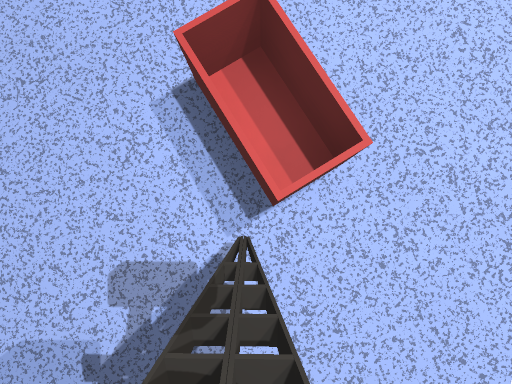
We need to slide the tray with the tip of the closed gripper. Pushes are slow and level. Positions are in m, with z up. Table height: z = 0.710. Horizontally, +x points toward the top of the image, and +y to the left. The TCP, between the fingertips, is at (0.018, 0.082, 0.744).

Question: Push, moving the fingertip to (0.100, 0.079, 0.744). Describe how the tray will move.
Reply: It slides along with almost no turn.

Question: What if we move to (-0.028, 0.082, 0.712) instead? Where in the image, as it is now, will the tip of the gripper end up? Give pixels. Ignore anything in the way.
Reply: (246, 302)

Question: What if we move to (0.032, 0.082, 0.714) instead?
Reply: (246, 217)

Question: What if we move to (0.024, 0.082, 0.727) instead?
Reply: (245, 230)

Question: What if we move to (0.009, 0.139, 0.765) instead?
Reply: (134, 259)
